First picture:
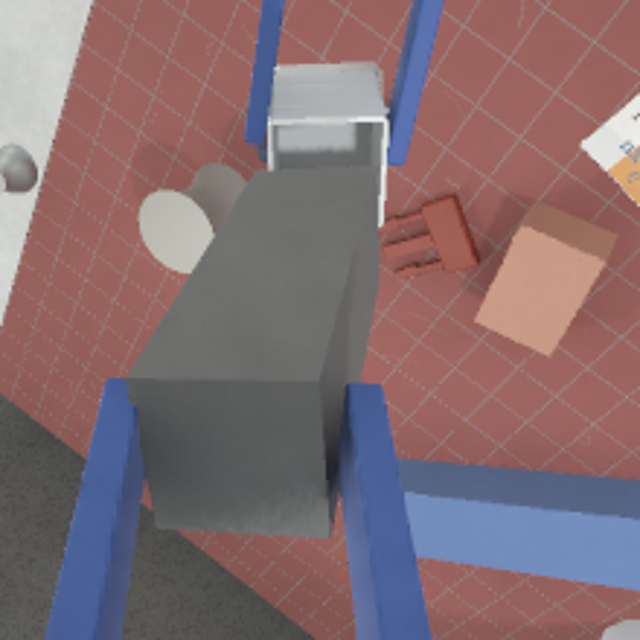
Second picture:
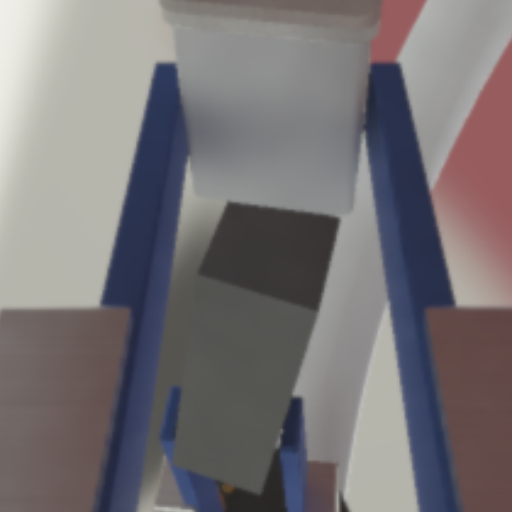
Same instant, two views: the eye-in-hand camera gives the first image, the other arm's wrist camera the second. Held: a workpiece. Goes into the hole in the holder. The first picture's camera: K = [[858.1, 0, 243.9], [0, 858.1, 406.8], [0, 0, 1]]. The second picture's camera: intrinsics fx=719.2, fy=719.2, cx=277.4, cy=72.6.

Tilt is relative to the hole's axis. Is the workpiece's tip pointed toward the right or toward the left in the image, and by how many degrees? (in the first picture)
Toward the right, 8°
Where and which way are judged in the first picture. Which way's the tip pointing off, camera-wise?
Away from the camera.
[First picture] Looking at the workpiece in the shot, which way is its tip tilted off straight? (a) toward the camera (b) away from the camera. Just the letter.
b
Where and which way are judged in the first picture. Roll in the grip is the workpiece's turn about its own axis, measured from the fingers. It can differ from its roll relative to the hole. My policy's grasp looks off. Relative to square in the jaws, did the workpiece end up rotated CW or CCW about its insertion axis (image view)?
CCW
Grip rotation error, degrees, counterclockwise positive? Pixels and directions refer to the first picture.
+7°
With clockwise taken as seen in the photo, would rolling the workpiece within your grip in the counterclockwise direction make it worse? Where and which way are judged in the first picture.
Yes
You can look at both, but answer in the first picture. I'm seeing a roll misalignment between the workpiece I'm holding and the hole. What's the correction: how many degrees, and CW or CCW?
4° CW
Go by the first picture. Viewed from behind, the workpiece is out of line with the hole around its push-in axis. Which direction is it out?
Counterclockwise
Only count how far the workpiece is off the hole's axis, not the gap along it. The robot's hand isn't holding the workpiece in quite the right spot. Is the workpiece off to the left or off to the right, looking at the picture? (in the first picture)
It's off to the left.
